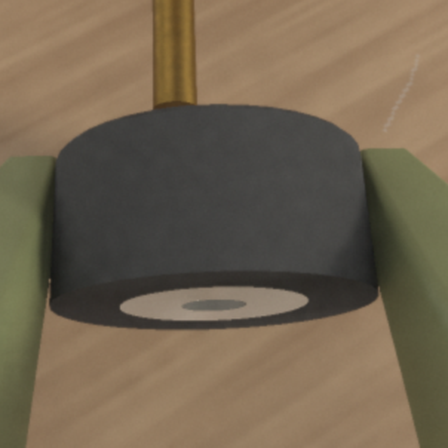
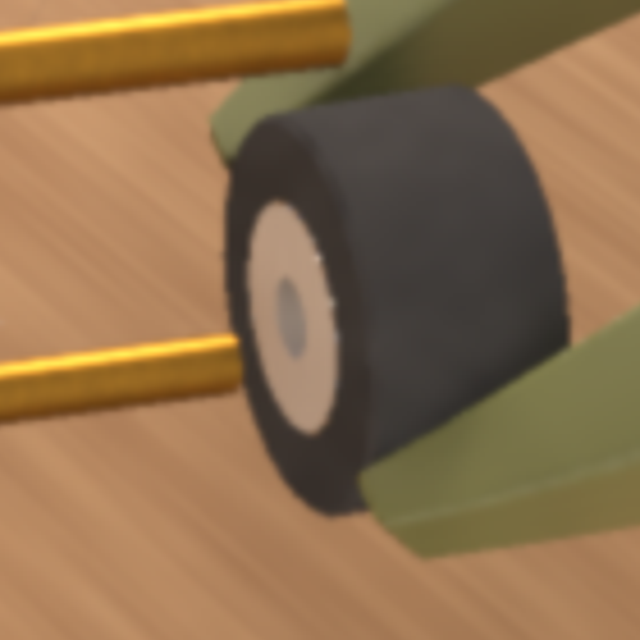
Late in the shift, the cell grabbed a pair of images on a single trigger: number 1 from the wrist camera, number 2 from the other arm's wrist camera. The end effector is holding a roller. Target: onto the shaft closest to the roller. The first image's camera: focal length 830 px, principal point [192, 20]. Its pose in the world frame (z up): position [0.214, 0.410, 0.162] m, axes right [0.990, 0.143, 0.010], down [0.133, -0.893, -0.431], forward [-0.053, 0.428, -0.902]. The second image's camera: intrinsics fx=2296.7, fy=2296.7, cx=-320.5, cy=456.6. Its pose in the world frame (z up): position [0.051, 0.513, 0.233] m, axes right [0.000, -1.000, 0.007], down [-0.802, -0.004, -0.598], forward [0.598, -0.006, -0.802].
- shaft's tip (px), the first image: [175, 108]
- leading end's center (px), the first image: [207, 160]
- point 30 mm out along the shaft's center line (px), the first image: [178, 315]
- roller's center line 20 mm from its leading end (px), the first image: [213, 300]
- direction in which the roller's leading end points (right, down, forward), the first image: [-0.03, -0.88, 0.48]
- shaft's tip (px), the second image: [230, 363]
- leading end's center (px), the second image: [290, 318]
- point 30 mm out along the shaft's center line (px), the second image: [494, 328]
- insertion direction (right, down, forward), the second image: [-0.99, 0.13, -0.11]
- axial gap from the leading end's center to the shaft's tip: 8.3 mm
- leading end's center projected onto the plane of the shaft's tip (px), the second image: [217, 327]
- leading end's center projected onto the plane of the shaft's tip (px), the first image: [206, 107]

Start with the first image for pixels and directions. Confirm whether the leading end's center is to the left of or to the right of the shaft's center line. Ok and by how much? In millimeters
right, 4.7 mm

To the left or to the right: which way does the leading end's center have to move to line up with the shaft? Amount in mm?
left, 4.7 mm

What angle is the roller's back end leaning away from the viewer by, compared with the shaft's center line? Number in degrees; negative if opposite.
-3

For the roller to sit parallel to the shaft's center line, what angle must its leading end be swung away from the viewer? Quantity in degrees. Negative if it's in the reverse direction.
-3
